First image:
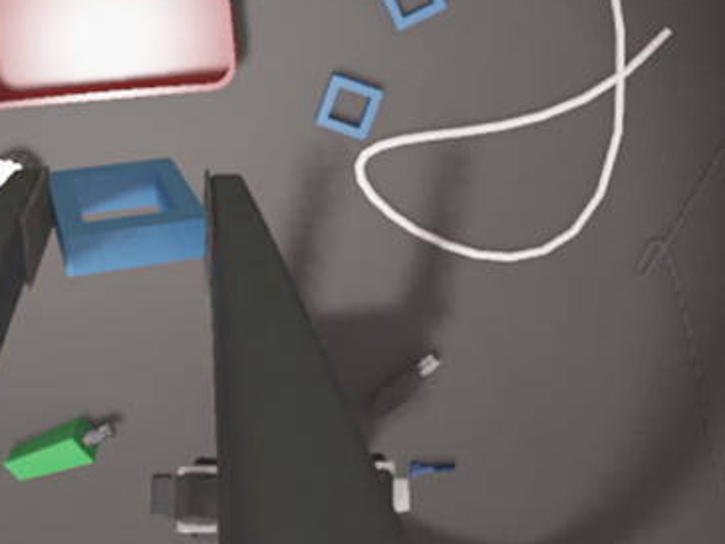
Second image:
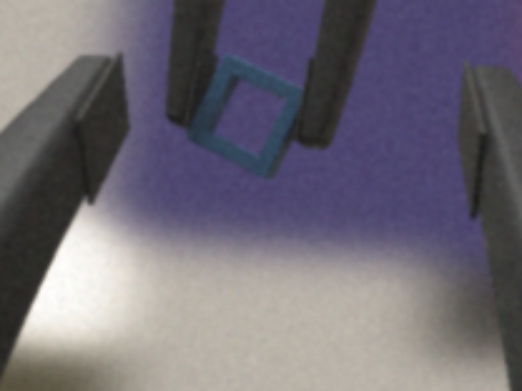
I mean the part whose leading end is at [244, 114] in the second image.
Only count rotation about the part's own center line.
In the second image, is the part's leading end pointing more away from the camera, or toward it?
Toward

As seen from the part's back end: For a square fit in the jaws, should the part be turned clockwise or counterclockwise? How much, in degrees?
Clockwise, 17°

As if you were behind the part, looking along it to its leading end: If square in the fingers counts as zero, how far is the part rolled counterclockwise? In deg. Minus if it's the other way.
17

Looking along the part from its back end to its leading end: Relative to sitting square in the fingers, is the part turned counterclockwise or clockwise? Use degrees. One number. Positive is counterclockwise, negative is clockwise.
17
